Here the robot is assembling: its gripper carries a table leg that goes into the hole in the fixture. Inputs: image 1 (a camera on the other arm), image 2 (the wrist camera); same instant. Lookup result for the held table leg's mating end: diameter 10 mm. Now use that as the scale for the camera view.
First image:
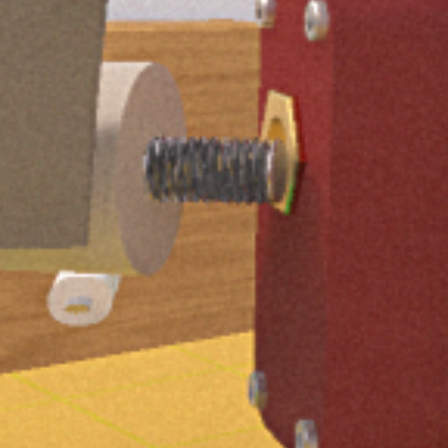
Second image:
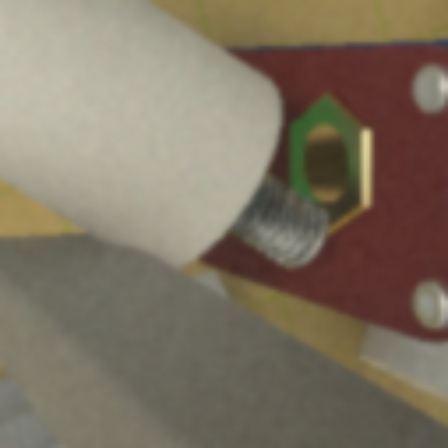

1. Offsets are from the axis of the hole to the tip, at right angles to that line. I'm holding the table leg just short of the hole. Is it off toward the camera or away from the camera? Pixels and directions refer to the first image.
It's off toward the camera.
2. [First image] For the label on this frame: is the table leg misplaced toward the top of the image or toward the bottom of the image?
Bottom
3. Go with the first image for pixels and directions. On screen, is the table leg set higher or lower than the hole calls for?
lower
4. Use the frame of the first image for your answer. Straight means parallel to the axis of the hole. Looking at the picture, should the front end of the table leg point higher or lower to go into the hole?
higher
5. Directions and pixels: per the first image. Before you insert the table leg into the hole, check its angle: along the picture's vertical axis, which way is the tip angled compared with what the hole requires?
Down
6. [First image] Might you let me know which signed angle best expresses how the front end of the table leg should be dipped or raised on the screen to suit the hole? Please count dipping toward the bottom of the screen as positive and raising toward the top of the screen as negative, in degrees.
-3°
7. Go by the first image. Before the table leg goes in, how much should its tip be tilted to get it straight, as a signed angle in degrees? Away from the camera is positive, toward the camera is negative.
+31°
